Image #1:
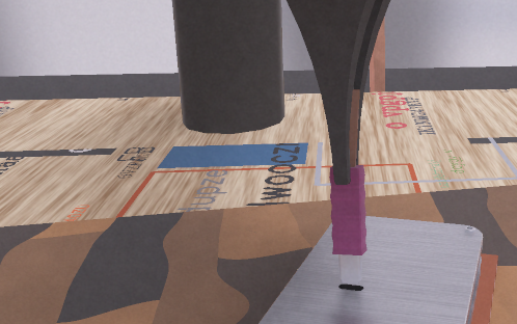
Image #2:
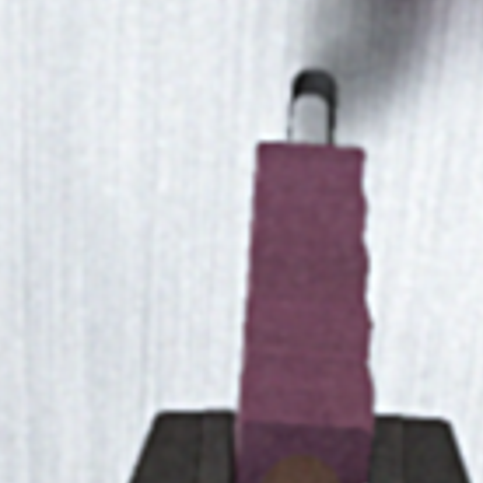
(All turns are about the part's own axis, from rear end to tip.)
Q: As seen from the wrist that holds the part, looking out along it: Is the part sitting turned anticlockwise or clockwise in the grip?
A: Clockwise

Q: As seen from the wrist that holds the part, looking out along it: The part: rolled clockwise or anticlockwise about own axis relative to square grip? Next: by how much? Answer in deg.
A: 3° clockwise
